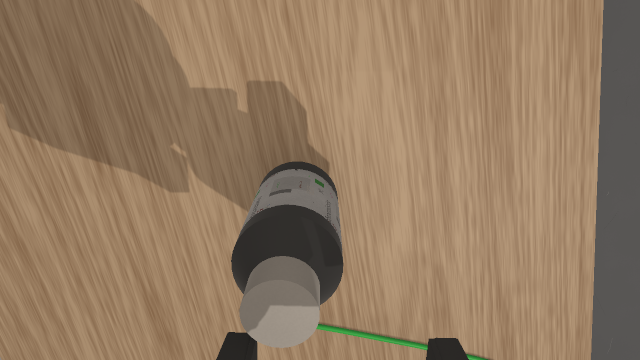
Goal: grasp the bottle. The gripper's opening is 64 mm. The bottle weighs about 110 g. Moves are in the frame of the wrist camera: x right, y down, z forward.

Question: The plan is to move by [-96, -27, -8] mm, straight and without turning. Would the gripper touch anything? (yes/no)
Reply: yes

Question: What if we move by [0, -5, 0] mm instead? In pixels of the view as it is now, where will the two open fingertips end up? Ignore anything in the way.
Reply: [257, 342] and [425, 346]

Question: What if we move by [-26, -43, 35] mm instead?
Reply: [212, 231] and [350, 235]

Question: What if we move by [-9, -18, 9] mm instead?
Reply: [237, 301] and [396, 305]

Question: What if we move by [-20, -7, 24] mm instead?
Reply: [220, 315] and [366, 319]

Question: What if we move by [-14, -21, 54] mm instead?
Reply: [246, 269] and [372, 272]
